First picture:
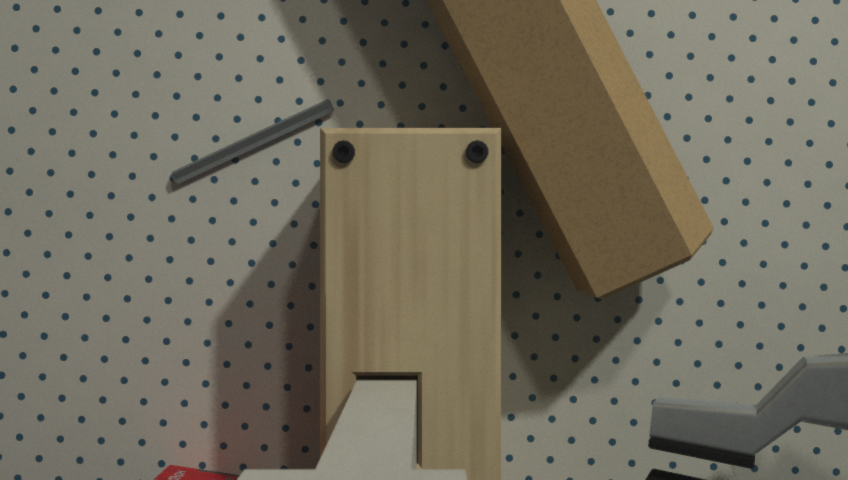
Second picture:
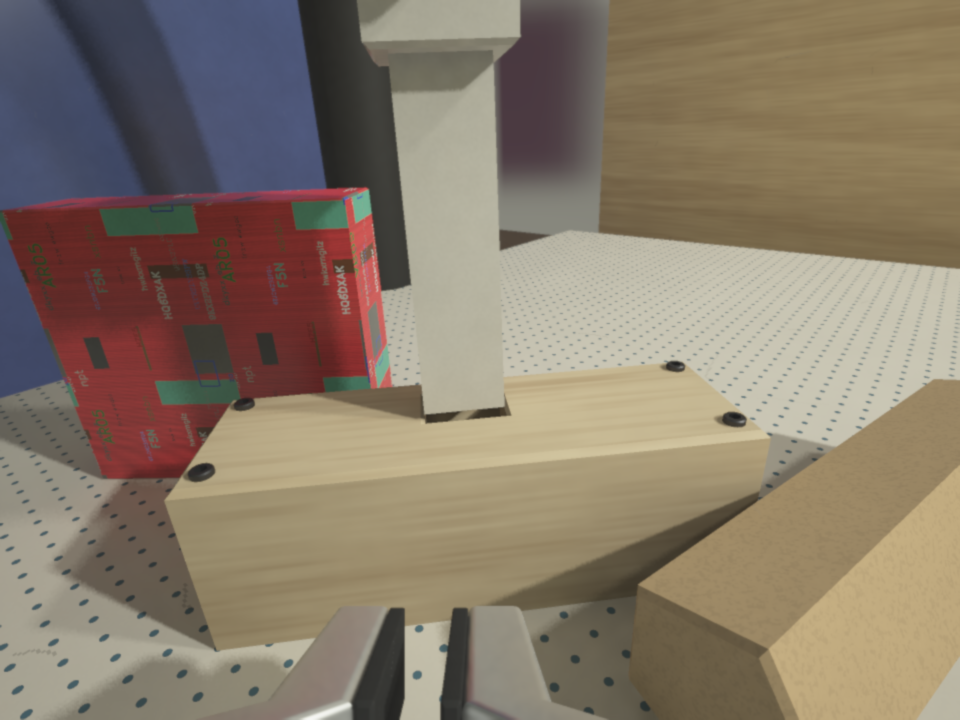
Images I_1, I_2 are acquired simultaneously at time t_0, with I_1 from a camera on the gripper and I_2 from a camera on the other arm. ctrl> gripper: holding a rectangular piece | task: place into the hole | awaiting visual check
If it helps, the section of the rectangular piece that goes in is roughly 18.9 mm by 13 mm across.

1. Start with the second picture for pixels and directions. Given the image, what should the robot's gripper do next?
It's lined up and straight, so guide it straight in.
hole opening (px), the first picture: (386, 420)
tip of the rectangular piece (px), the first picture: (386, 423)
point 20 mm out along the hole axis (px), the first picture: (381, 445)
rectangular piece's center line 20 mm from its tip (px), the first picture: (381, 450)
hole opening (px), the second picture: (463, 404)
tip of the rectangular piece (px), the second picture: (462, 397)
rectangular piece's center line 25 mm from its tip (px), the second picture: (456, 300)
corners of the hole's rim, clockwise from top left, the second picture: (423, 395), (499, 388), (507, 414), (424, 421)
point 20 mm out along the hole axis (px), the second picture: (459, 328)
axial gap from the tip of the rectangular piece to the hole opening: 1.9 mm
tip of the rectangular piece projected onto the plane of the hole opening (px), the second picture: (463, 404)
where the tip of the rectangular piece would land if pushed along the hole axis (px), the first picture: (387, 421)
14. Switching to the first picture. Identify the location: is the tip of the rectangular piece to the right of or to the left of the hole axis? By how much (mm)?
0.1 mm right
